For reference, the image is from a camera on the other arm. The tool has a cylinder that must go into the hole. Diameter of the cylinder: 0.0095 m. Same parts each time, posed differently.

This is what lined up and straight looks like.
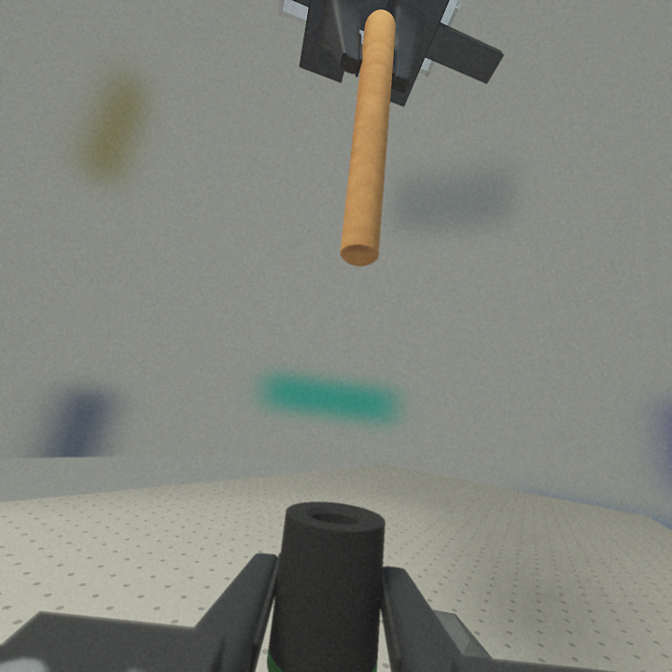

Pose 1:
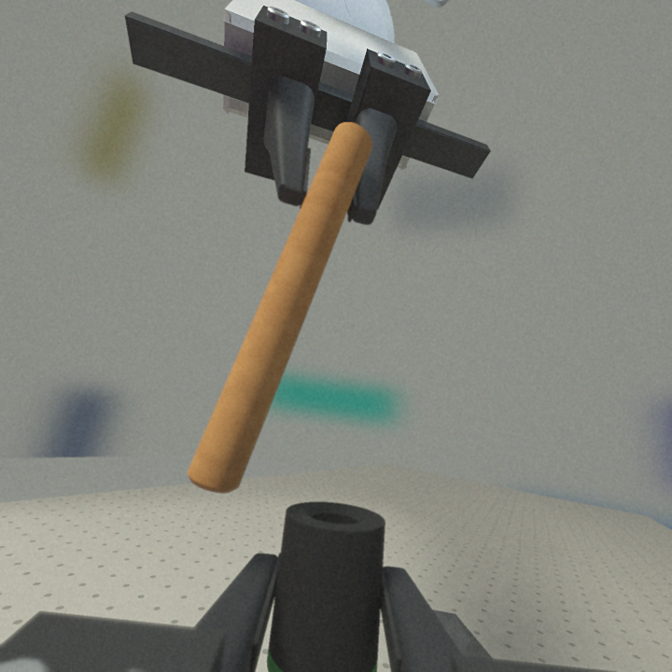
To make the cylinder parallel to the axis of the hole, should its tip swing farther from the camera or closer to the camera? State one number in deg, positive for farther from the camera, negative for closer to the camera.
-4
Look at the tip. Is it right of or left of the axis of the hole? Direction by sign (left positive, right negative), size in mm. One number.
24
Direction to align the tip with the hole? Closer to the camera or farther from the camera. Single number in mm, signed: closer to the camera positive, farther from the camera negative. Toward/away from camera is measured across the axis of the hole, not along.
-4

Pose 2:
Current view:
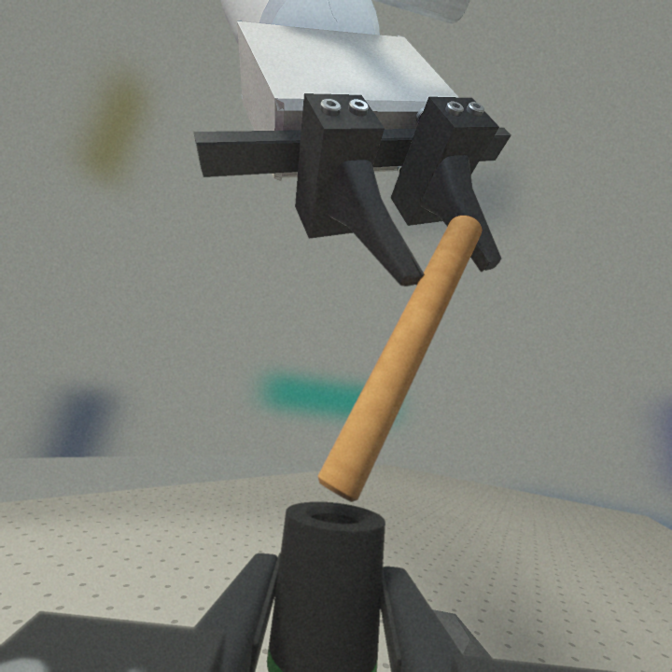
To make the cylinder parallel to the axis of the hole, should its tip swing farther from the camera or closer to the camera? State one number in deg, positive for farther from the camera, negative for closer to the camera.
8
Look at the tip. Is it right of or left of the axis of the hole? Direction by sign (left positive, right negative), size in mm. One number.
0
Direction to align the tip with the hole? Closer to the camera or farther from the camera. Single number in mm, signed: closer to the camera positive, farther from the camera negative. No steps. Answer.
2
